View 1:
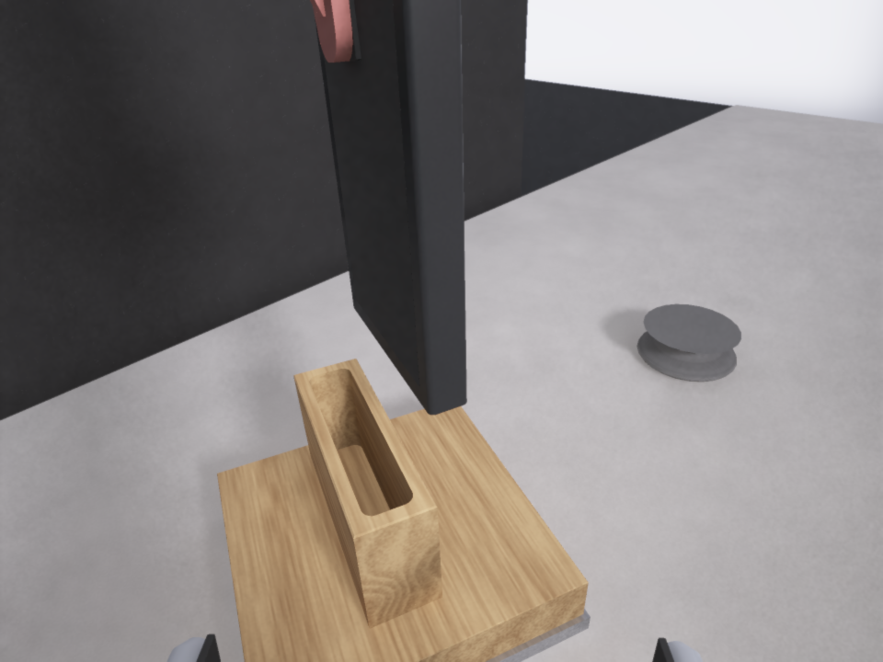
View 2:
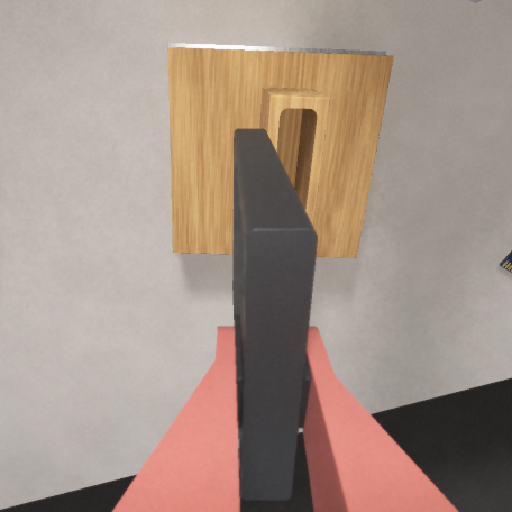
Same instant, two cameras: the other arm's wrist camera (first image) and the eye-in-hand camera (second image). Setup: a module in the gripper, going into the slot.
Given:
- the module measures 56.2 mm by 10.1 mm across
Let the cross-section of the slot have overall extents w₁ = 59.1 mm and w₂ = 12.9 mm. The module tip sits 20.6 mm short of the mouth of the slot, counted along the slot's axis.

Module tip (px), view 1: [403, 348]
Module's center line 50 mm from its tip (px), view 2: [258, 285]
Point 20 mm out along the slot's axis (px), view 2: [298, 211]

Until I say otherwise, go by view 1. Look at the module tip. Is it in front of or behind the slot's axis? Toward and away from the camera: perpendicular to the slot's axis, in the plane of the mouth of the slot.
Behind

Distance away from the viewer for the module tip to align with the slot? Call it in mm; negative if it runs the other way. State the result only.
-6.4
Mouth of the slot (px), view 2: [290, 194]

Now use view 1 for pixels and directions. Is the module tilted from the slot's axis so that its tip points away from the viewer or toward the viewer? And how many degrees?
0 degrees
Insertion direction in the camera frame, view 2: [0.00, -0.49, 0.87]
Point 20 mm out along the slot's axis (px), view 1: [346, 372]
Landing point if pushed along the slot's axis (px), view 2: [245, 199]

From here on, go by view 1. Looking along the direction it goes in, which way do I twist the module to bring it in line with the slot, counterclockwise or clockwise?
Twist it 2° clockwise.

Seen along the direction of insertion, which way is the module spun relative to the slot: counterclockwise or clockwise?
It's spun counterclockwise.
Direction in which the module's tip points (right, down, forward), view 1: [0.03, 0.85, 0.53]
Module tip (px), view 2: [248, 217]

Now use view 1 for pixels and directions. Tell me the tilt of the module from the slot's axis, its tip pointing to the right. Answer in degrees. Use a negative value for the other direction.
0
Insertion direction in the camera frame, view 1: [0.03, 0.85, 0.53]
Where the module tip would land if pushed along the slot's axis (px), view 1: [408, 408]
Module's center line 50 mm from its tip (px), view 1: [387, 162]
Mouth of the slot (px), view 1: [355, 431]
